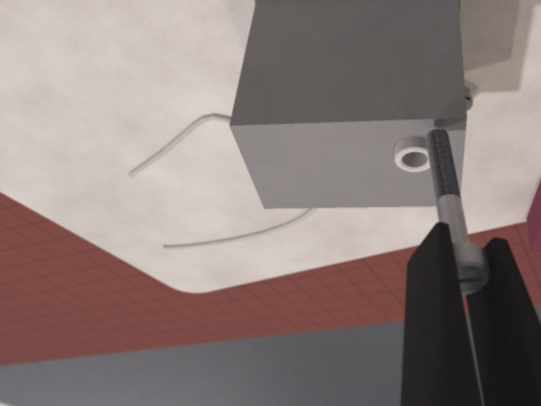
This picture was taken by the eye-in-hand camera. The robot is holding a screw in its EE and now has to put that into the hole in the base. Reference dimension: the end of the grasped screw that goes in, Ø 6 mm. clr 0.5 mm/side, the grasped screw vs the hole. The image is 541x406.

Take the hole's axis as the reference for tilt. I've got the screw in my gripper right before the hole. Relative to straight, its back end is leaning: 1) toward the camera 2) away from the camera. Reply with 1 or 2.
1

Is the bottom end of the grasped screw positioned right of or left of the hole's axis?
Right

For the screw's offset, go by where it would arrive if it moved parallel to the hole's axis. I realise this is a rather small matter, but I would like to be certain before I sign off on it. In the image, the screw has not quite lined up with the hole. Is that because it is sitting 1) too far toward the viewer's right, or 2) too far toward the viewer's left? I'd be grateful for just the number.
1

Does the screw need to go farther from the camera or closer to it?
Farther from the camera, by 11 mm.

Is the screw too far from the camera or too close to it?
Too close to the camera, by 11 mm.

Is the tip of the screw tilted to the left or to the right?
The tip is tilted to the left.

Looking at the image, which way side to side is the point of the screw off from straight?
Left
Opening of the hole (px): [415, 160]
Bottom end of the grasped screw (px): [436, 136]
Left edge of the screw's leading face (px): [425, 137]
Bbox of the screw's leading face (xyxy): [425, 127, 448, 145]
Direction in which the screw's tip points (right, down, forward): [0.00, -0.72, 0.69]

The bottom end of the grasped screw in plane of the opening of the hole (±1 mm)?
Yes
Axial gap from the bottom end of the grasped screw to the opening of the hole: 1 mm
